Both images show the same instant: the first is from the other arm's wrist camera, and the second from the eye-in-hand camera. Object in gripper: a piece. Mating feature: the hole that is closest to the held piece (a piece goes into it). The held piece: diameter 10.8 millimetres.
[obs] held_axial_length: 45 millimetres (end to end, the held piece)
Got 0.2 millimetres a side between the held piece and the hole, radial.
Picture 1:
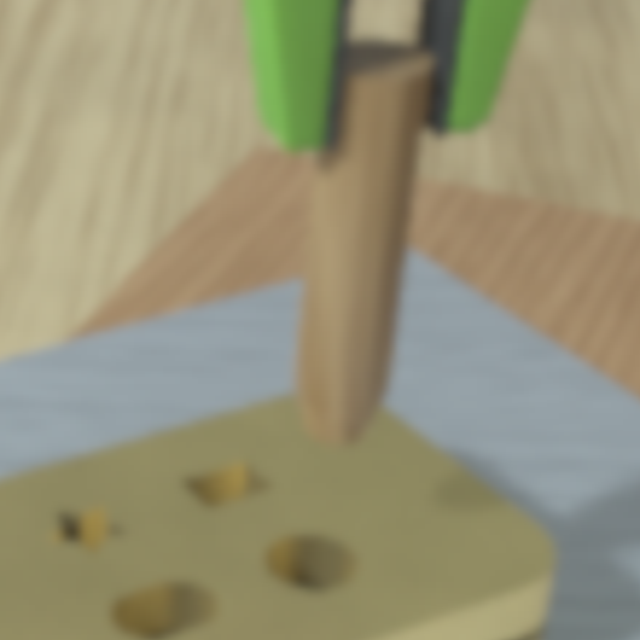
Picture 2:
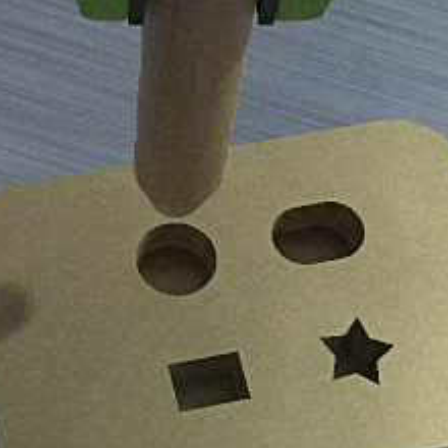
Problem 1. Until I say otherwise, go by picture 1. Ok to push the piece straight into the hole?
No. Shift the piece 1.4 mm left and 0.7 mm closer to the camera. Then guide it straight in.
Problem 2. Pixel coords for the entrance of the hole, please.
(311, 561)
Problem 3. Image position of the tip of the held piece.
(335, 429)
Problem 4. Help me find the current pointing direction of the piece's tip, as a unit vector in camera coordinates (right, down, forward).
[0.01, 0.85, 0.53]
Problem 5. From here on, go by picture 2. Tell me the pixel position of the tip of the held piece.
(175, 194)
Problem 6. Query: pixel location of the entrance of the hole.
(176, 258)
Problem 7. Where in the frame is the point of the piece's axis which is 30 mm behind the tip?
(194, 46)
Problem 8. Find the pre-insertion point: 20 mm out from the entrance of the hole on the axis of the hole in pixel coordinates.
(189, 186)
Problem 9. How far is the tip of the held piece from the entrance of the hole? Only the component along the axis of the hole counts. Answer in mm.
18.2 mm
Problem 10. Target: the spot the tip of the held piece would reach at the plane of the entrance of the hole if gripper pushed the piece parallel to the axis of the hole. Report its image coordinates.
(164, 259)
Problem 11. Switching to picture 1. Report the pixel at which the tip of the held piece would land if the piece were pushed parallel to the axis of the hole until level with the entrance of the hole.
(323, 558)
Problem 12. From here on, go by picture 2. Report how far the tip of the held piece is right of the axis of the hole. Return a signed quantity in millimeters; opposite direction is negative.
-1.6
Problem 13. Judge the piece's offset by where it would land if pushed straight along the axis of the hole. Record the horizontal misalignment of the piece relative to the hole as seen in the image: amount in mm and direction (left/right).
1.6 mm left
